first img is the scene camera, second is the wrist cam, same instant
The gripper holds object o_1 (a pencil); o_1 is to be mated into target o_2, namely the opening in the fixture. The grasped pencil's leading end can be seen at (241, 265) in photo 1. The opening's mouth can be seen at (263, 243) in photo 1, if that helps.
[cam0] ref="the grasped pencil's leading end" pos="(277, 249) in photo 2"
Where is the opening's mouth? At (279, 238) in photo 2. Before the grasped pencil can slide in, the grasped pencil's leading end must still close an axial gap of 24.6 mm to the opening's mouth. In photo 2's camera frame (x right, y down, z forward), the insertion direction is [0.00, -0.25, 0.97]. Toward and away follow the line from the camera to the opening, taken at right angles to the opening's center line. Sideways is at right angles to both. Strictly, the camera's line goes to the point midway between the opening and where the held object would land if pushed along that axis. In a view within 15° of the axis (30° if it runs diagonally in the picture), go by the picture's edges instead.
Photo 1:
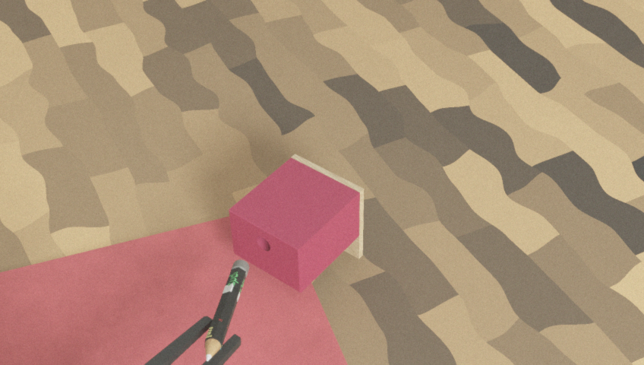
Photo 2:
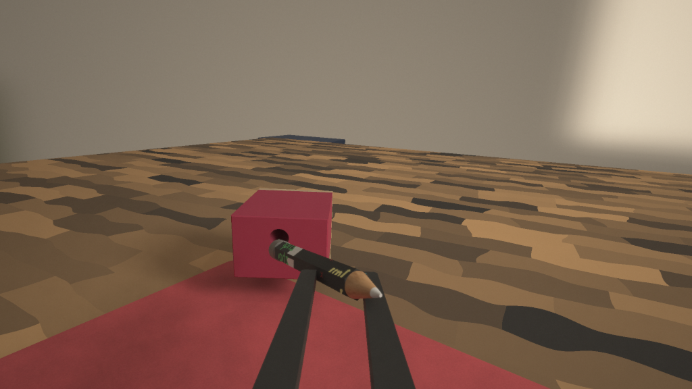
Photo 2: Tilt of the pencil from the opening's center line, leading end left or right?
left
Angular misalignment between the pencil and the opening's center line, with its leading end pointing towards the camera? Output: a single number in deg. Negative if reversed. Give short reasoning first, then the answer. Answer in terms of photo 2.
Leading end at (277, 249)
50 mm back along its center line: (320, 268)
If it were straight, that would be at (249, 306)
The difference has a component of 51.7 px towards the camera
At about 2.43 px/mm, that's 51.7 / 2.43 = 21.3 mm
Its tail end leans asin(21.3 / 50) = 25° that way, so its leading end points away from the camera
=> -25
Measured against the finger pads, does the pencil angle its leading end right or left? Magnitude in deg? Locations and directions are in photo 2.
30° left
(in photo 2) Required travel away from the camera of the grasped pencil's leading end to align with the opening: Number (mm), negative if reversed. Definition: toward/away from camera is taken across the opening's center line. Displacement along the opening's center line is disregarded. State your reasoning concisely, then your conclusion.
Photo 2: leading end at (277, 249), opening at (279, 238)
Photo 1: leading end at (241, 265), opening at (263, 243)
Let g be the gap along the axis, d the offset away from photo 2's camera, and s the offset to the right in photo 2
s ≈ 2.0 mm
In photo 2 it looks 5.3 mm out along the axis: 0.42 g + 0.91 d - 0.01 s = 5.3
In photo 1 it looks 18.5 mm out along the axis: 0.87 g + 0.49 d - 0.08 s = 18.5
Solving: g = 24.5 mm, d = -5.5 mm
=> 5.5
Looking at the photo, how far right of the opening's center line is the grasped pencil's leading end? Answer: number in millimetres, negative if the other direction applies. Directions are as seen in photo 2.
2.0
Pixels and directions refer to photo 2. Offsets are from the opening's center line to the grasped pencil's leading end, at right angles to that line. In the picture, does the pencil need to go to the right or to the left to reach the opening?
It needs to go to the left.
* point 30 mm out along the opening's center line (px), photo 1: (230, 272)
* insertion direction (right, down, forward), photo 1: [0.62, -0.54, 0.57]
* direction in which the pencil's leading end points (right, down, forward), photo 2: [-0.51, 0.00, 0.86]
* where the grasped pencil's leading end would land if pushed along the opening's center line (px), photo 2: (286, 231)
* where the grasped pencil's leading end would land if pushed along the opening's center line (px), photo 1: (268, 241)
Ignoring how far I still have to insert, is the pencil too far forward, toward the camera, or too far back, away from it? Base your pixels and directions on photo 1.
It's too far forward.
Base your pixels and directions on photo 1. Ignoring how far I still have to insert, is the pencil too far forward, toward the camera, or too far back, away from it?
It's too far forward.
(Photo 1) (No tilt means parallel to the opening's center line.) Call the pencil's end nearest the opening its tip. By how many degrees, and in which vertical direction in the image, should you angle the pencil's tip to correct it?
16° down
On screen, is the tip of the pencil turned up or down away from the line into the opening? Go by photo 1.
up
